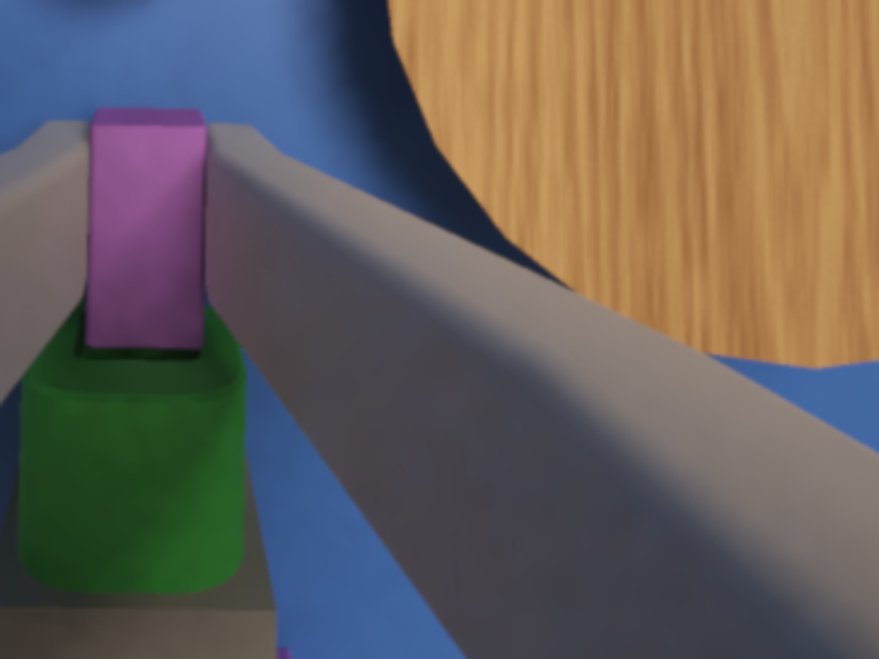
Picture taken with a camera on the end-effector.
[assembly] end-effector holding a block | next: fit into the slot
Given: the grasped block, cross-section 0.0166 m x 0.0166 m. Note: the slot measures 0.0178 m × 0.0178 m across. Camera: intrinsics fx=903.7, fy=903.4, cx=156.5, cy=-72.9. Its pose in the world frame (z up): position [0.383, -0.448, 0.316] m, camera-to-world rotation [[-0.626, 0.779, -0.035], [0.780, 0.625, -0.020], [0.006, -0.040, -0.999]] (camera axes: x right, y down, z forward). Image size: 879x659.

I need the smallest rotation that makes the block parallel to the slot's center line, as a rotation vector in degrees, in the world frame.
[0, 0, 0]
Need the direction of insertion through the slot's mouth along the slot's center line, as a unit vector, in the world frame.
[0.79, 0.61, 0.00]
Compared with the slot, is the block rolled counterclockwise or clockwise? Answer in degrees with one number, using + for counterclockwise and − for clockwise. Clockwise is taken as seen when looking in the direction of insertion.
0
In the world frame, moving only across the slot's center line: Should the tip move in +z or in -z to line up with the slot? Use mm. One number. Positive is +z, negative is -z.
0.5
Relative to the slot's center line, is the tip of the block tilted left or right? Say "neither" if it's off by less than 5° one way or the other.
neither
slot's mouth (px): [137, 333]
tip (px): [144, 325]
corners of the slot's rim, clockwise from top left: [81, 309], [195, 311], [201, 361], [71, 359]
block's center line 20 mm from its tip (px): [147, 188]
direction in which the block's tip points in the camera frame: [-0.02, 1.00, -0.04]
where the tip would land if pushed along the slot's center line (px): [144, 332]
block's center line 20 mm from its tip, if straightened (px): [147, 188]
